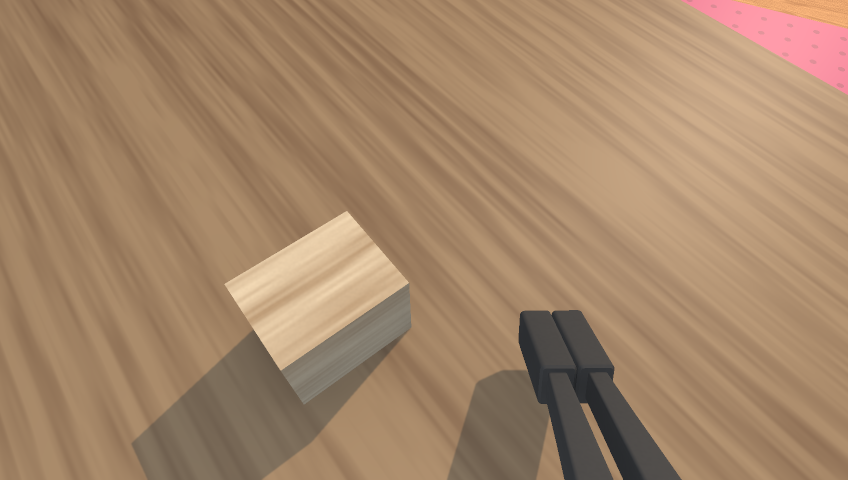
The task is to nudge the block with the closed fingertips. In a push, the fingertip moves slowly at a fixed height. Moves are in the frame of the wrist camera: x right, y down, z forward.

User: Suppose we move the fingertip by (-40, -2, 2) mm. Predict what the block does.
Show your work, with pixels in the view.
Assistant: The push goes from (549, 326) to (386, 316).
In the view, it goes mostly left.
The center of mass is at (325, 307). Projected to the push's height, it's at (328, 314).
The push's line passes through the center of mass.
Pushing left, through the center of mass, slides it with almost no turn.
Answer: It slides along with almost no turn.

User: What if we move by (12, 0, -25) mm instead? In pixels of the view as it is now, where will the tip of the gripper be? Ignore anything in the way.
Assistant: (642, 347)

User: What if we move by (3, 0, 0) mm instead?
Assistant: (560, 325)

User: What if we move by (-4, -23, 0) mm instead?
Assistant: (532, 232)
